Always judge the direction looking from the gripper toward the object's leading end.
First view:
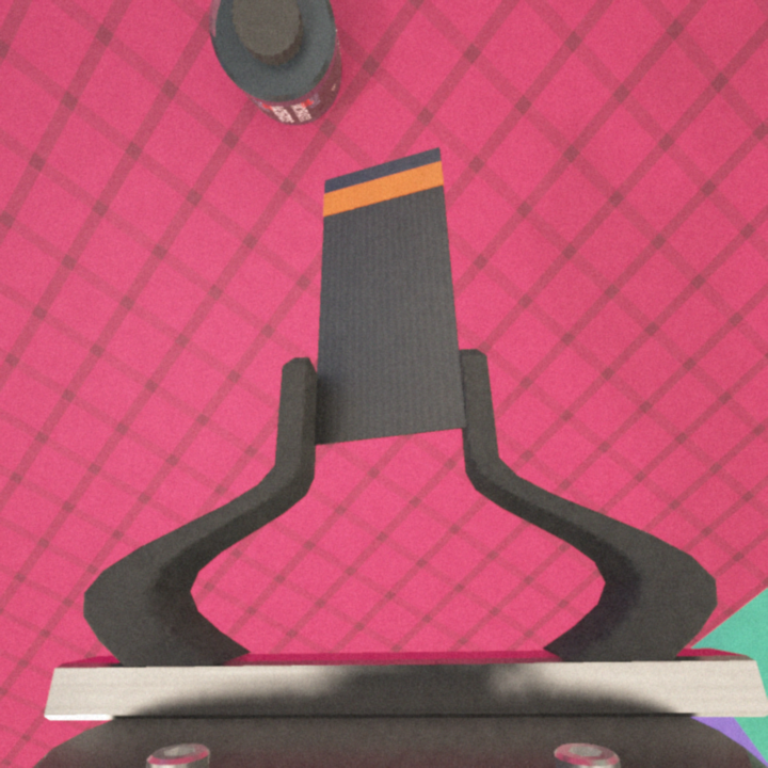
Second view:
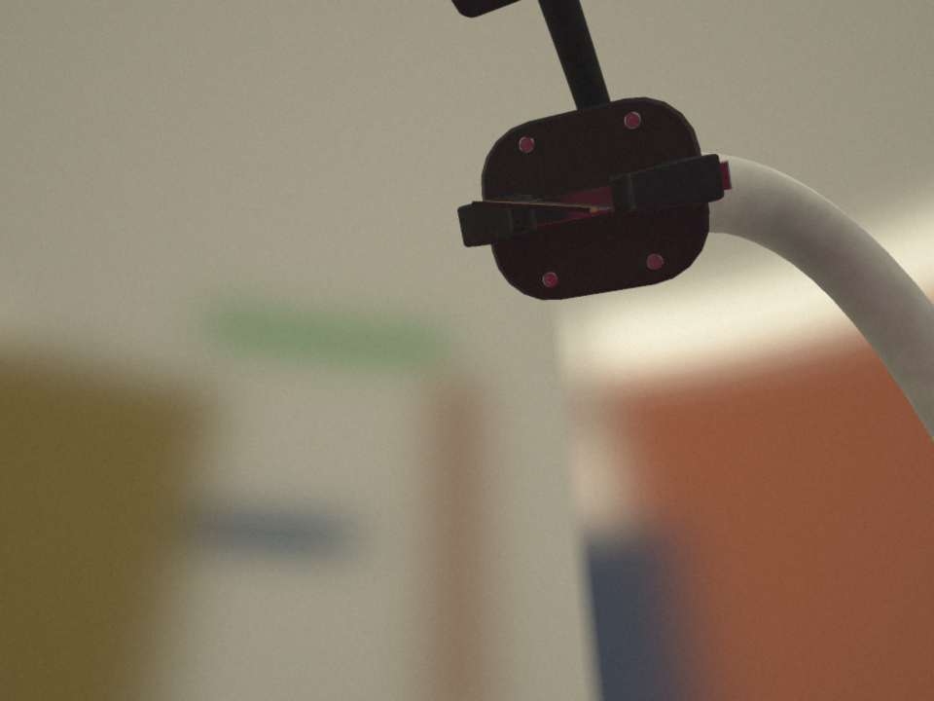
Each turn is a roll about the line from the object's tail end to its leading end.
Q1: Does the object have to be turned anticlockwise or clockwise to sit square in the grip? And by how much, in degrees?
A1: clockwise, 14°

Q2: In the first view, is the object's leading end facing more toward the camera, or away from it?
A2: away

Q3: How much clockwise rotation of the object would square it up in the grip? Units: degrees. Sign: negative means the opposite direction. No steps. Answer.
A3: +14
